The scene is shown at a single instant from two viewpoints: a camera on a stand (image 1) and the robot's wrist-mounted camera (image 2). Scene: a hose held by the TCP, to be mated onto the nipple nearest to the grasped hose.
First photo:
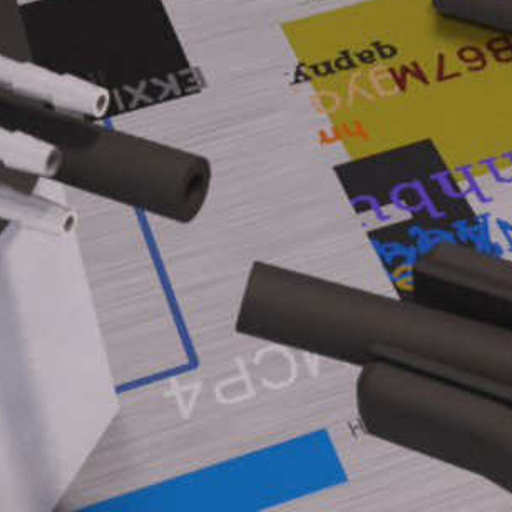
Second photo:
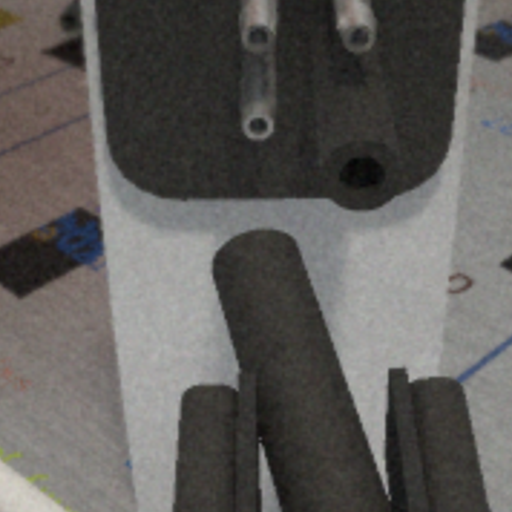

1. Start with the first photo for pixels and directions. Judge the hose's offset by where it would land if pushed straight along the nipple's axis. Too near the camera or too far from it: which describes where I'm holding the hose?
Too far from it.
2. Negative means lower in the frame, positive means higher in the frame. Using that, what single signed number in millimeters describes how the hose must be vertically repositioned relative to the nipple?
+1.5 mm
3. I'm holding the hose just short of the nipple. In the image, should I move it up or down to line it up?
up
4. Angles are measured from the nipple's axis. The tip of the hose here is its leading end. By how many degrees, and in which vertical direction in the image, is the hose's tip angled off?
3° down
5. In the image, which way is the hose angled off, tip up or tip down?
Tip down
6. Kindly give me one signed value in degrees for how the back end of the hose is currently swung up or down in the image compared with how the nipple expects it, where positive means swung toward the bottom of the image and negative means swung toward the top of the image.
-3°
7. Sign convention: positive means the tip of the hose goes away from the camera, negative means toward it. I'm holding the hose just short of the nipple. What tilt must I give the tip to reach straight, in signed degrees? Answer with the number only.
19
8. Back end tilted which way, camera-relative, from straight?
Away from the camera.
